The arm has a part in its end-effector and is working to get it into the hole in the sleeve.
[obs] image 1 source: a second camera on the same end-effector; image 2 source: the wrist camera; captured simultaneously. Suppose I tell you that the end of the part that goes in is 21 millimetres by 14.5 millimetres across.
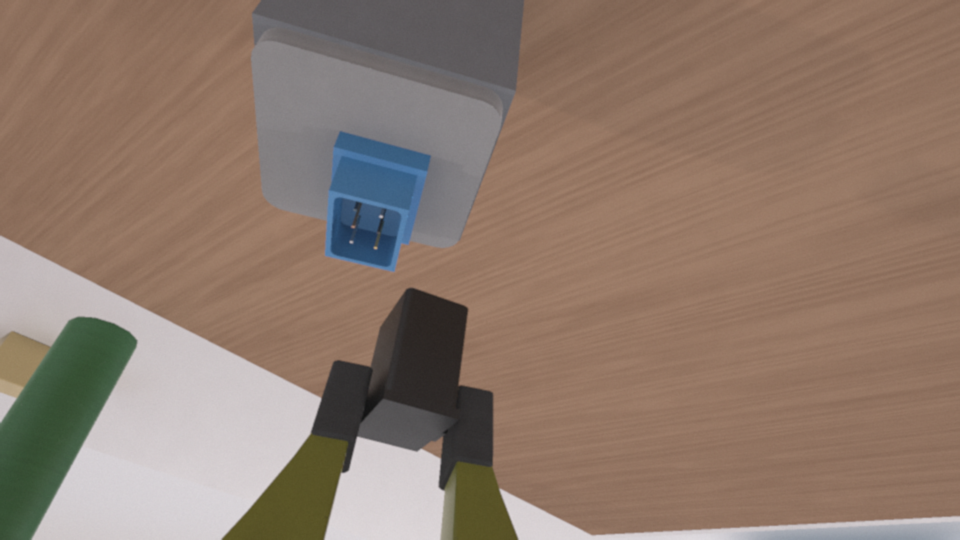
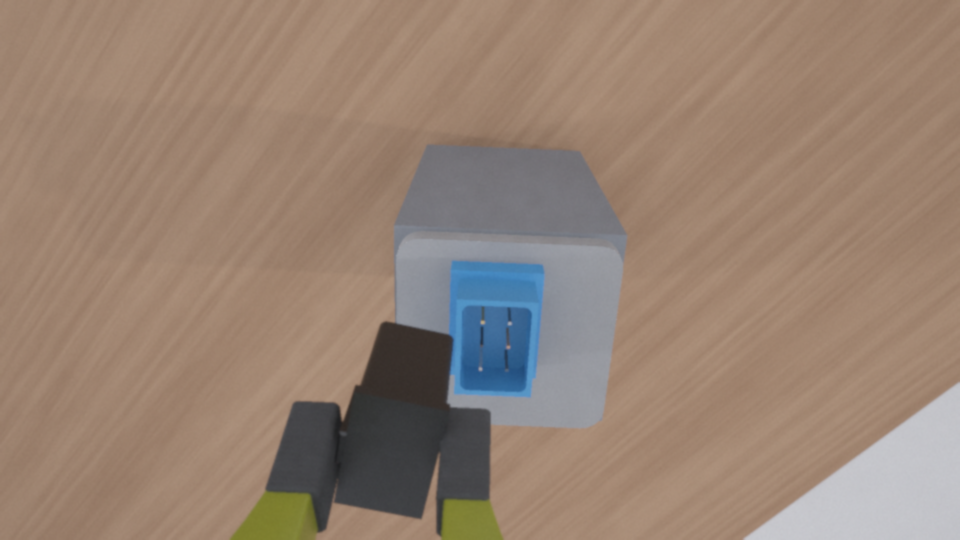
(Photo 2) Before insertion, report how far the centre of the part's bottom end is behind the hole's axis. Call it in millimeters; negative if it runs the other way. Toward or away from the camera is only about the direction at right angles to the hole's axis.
-2.7

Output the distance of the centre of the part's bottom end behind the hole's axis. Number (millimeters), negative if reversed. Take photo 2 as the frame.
-2.7

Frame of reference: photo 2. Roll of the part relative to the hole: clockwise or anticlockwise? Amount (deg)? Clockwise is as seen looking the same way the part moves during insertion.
10.9° clockwise

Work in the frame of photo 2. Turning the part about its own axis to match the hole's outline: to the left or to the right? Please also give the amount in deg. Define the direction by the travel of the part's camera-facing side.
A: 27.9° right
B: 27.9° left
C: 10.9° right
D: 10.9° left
D

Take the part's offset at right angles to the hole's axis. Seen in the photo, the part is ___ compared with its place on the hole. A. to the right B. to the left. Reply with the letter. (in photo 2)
B

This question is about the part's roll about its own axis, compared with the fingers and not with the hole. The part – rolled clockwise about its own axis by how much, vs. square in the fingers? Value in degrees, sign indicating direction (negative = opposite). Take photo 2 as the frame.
10.9

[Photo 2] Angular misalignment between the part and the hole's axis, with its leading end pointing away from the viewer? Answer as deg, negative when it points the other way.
0.0
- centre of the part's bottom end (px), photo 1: [422, 318]
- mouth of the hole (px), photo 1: [364, 234]
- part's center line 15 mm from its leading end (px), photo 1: [411, 378]
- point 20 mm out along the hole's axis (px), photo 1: [343, 305]
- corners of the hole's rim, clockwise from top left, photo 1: [334, 195], [402, 212], [390, 268], [330, 254]
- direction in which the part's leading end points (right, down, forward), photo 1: [0.09, -0.78, 0.61]
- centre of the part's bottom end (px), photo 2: [408, 372]
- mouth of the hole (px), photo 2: [495, 350]
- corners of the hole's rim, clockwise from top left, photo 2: [462, 304], [532, 307], [525, 392], [459, 389]
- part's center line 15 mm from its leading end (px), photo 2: [398, 418]
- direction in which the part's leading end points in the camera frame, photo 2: [0.01, -0.39, 0.92]
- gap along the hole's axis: 16.7 mm
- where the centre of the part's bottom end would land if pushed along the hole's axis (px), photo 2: [416, 332]
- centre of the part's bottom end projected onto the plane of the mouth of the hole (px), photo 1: [433, 260]
